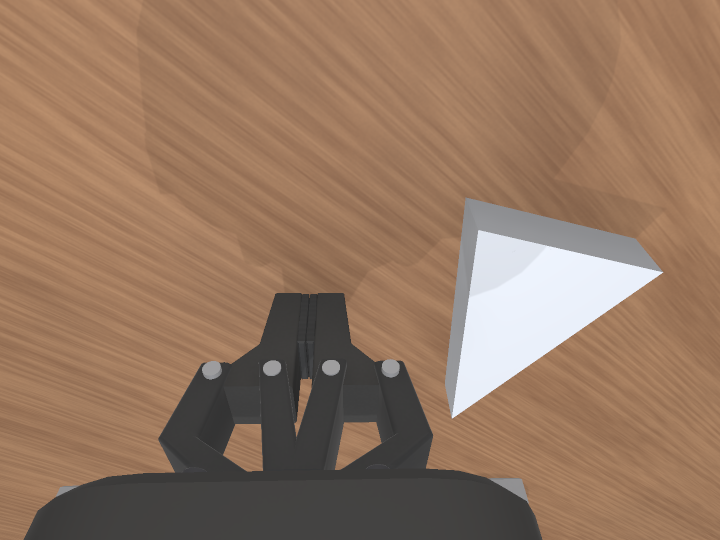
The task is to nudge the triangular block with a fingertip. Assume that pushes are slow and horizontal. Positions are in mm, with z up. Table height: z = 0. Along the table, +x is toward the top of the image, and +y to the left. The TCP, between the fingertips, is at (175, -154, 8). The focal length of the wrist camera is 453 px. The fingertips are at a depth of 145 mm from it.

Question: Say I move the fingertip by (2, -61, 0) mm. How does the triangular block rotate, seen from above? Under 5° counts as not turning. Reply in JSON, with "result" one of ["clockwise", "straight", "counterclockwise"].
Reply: {"result": "straight"}

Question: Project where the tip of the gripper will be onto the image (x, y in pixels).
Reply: (500, 304)

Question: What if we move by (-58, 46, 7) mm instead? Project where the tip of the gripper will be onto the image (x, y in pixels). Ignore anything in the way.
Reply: (202, 433)

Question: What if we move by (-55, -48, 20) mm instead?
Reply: (448, 456)

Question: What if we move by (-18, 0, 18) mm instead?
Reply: (312, 392)

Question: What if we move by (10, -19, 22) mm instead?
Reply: (374, 343)
